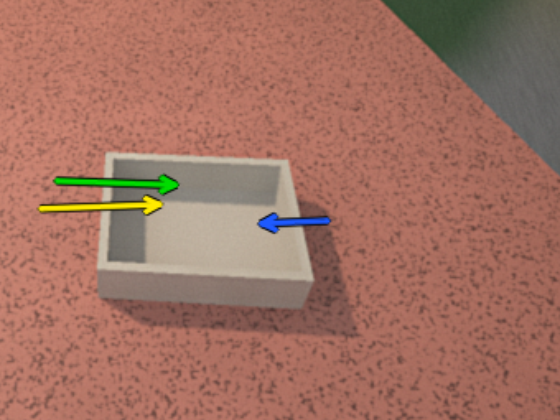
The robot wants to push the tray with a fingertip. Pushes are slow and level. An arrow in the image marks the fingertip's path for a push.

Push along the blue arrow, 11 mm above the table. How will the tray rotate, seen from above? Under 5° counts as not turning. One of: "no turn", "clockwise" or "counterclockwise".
no turn
